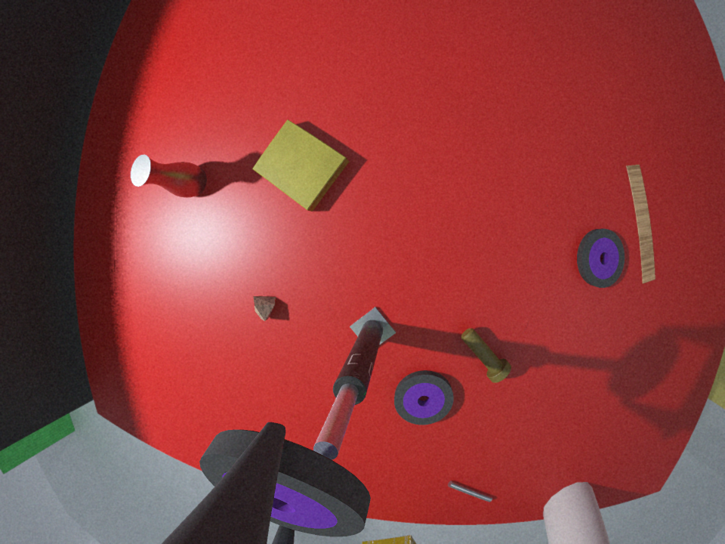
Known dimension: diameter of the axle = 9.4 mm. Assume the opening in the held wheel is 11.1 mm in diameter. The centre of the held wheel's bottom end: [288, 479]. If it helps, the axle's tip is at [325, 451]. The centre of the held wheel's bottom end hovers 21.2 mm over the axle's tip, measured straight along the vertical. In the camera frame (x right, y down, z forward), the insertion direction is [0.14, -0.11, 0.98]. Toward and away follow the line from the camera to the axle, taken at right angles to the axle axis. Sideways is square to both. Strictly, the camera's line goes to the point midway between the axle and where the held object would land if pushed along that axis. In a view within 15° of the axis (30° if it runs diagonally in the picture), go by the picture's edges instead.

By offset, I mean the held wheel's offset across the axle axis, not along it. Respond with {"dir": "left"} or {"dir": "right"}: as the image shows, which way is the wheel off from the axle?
{"dir": "left"}
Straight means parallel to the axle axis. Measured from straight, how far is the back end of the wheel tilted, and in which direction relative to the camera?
18°, away from the camera
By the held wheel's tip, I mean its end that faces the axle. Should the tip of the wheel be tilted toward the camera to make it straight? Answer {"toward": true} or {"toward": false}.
{"toward": false}
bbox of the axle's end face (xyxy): [313, 441, 338, 460]
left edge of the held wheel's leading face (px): [214, 443]
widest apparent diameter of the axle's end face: 26 px
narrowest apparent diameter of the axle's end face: 18 px
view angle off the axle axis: 43°
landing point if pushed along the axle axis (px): [307, 441]
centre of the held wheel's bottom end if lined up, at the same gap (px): [309, 490]
